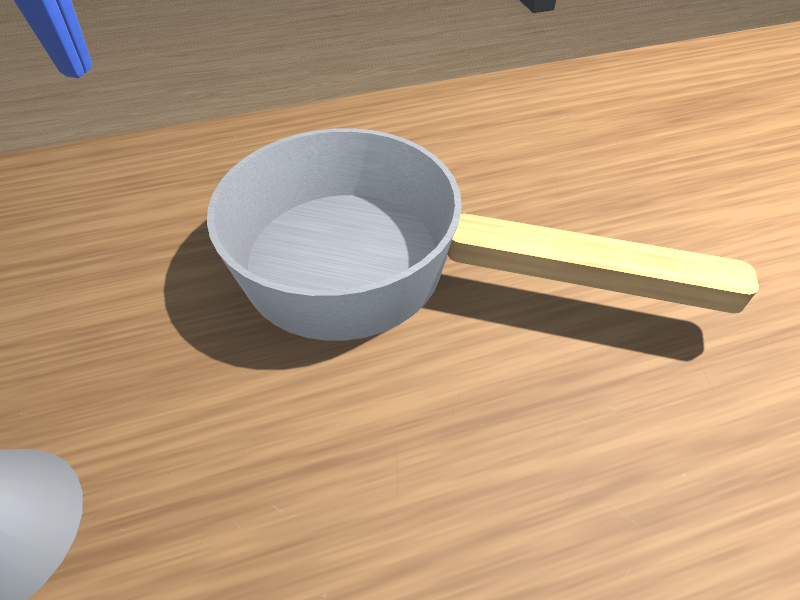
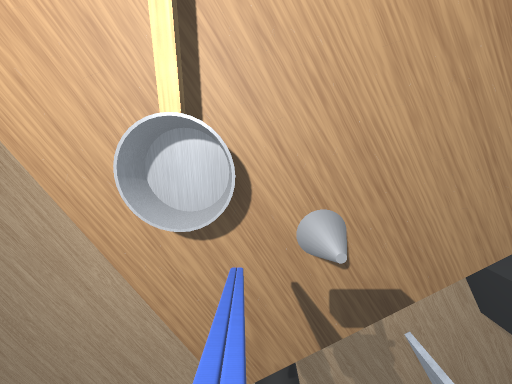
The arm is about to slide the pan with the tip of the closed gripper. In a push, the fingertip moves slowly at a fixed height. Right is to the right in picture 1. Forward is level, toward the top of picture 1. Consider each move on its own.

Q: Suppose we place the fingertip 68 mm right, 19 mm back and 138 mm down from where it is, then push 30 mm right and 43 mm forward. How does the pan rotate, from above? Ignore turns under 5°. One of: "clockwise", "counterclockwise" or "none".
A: counterclockwise

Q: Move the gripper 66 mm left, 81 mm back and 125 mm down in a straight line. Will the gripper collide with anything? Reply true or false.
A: true

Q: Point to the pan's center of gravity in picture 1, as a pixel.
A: (360, 243)
